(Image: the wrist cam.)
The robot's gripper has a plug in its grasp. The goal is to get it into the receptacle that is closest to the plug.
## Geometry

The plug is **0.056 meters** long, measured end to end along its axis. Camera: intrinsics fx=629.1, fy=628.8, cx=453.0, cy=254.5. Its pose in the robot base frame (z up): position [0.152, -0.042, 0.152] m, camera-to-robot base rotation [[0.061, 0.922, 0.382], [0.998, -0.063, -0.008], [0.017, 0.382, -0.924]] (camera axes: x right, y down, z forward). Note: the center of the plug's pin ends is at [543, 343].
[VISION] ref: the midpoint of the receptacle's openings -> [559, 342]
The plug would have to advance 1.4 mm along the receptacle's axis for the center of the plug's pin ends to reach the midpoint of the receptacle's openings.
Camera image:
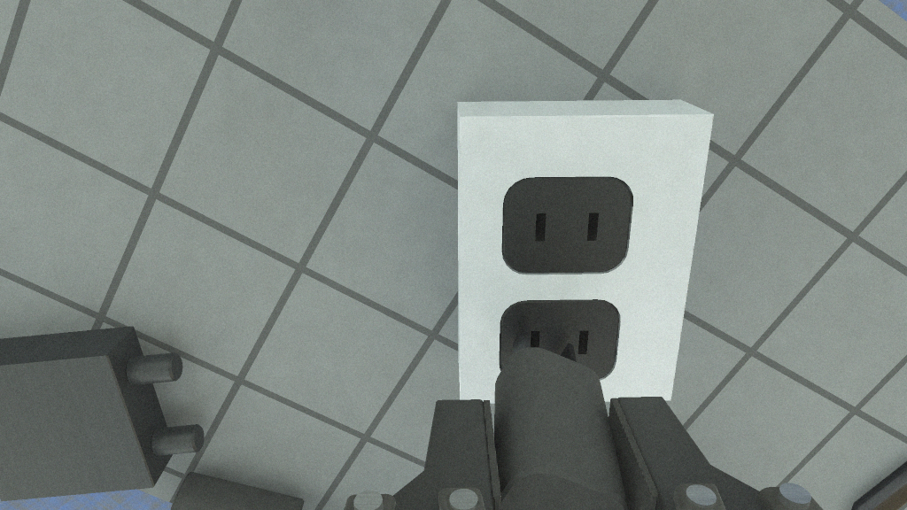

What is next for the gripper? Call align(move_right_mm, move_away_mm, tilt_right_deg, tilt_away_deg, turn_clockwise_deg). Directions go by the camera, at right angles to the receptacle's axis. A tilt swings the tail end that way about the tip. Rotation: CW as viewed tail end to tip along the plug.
align(4.0, 2.1, 6, -2, -24)

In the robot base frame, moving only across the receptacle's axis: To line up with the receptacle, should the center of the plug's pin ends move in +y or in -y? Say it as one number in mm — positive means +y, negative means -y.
4

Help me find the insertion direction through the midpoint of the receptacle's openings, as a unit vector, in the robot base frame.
[0.00, 0.00, -1.00]

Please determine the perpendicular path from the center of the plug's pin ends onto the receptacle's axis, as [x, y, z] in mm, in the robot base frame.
[1.0, 4.4, 0.0]

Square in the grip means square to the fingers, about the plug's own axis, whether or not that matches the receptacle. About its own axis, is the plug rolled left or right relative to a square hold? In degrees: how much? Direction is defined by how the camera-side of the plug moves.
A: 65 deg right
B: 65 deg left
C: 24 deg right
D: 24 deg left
C

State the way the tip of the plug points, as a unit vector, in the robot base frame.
[-0.06, 0.09, -0.99]

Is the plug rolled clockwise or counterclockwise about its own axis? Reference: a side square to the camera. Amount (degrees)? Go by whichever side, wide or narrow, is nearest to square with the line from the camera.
32 deg clockwise

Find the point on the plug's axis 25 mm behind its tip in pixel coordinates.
[549, 406]

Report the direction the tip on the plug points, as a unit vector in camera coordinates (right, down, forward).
[0.07, -0.44, 0.90]

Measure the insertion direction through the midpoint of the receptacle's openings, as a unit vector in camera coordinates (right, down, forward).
[-0.02, -0.38, 0.92]

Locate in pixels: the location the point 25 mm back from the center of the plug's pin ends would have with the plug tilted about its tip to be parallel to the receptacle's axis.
[559, 400]

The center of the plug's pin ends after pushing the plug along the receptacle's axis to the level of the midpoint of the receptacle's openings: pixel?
[542, 340]
